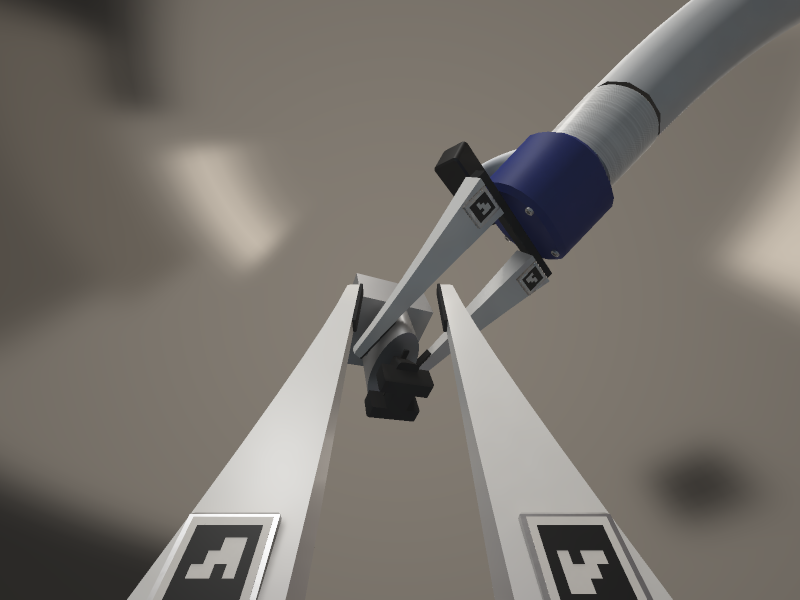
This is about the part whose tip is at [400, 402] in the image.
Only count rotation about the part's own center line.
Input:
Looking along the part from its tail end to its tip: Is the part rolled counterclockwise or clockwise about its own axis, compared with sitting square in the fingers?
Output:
clockwise

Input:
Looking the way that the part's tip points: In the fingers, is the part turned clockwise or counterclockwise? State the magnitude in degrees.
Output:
clockwise, 28 degrees

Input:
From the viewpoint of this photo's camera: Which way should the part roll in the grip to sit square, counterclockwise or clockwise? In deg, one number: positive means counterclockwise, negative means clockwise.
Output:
-28

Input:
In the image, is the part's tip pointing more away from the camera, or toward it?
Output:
toward

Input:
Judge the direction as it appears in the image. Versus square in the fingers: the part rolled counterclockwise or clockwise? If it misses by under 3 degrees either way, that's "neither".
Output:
counterclockwise
